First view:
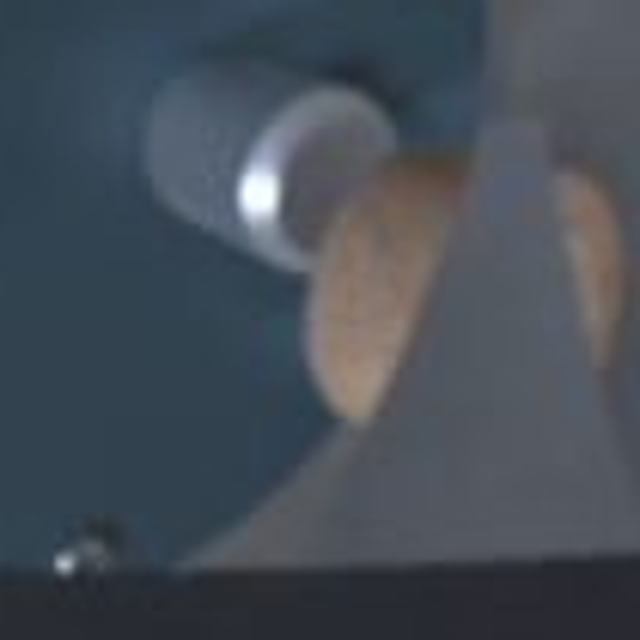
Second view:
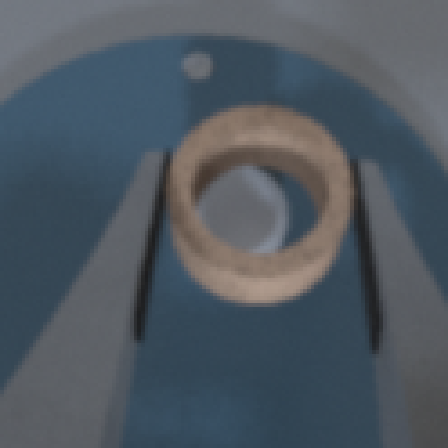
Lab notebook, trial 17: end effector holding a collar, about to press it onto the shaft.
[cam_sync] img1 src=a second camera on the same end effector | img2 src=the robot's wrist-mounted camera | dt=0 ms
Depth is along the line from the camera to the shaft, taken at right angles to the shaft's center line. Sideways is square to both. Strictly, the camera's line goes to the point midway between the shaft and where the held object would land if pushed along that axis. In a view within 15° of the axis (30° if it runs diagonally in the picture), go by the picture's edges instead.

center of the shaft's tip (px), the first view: (335, 186)
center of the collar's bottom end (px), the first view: (407, 284)
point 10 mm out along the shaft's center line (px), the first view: (404, 216)
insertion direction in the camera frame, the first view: [-0.65, -0.22, 0.73]
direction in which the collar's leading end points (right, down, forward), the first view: [-0.76, -0.16, 0.63]
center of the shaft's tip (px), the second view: (234, 213)
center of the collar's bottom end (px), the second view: (257, 222)
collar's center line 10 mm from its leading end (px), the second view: (259, 198)
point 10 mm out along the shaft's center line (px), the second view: (235, 200)
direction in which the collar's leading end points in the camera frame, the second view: [0.04, 0.52, 0.85]
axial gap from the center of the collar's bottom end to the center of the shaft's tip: 14.7 mm
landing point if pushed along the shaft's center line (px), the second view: (254, 238)
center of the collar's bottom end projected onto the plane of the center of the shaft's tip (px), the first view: (306, 235)
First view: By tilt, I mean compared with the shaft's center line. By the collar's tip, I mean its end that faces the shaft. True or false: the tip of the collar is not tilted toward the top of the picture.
True
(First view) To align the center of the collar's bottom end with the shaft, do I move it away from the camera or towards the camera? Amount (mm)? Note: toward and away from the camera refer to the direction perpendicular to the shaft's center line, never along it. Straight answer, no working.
away, 0.8 mm
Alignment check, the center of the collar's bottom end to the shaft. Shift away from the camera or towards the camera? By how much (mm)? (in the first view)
away, 0.8 mm
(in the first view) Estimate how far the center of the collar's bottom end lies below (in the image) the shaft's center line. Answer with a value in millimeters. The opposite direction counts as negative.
5.4
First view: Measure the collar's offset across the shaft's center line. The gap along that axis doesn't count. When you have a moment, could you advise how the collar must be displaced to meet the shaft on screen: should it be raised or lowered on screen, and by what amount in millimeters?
Raised, 5.4 mm
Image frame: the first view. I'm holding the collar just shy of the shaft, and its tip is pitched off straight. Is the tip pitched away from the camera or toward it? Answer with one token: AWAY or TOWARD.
TOWARD
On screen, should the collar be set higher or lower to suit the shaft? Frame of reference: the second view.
higher
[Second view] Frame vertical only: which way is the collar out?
Toward the bottom
